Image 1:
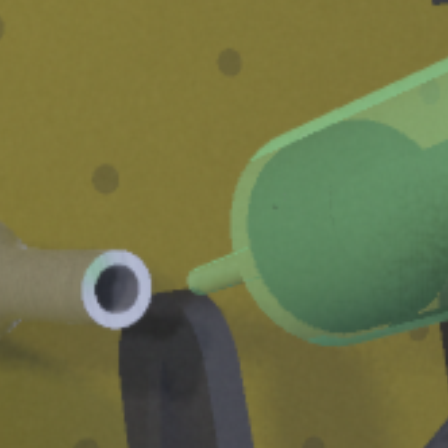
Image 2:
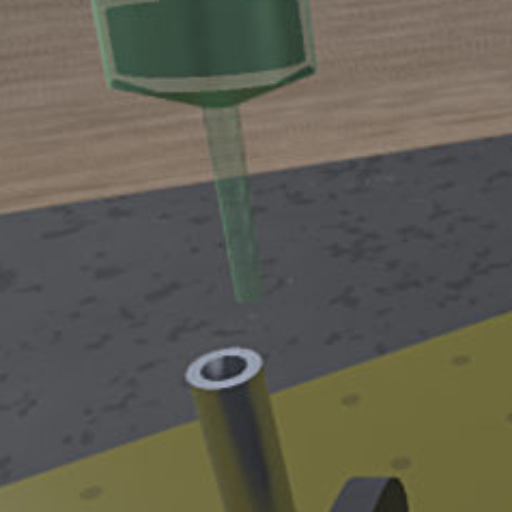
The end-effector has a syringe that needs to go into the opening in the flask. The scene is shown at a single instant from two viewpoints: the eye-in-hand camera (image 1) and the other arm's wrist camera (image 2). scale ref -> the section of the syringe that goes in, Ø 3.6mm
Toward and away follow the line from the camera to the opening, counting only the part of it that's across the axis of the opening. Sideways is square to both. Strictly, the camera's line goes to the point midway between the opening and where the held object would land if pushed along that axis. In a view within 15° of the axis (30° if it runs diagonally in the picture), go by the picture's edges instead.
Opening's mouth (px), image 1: [117, 289]
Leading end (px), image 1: [200, 281]
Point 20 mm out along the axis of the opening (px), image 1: [217, 294]
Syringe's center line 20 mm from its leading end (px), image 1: [302, 244]
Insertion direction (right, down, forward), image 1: [-0.61, 0.07, 0.79]
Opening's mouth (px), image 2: [224, 368]
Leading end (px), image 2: [250, 298]
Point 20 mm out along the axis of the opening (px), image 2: [184, 212]
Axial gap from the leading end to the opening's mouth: 9.1 mm
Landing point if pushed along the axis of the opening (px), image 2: [266, 365]
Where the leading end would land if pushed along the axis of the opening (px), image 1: [155, 279]

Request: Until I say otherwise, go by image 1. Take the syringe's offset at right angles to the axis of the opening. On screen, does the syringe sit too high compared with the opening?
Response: Yes

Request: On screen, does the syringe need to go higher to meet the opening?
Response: No

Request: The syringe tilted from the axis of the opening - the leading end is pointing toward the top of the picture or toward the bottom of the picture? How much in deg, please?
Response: Down, 11 deg

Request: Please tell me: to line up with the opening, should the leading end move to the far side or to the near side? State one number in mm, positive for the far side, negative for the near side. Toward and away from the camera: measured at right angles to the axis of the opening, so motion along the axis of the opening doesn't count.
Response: -4.5

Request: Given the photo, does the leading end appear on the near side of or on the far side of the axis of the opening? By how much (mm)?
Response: Far side, 4.5 mm

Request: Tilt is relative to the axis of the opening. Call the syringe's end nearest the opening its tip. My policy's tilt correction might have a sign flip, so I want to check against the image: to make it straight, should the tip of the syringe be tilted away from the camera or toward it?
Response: The tip should be tilted toward the camera.

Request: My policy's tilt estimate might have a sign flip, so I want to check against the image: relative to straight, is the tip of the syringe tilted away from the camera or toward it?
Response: The tip is tilted away from the camera.
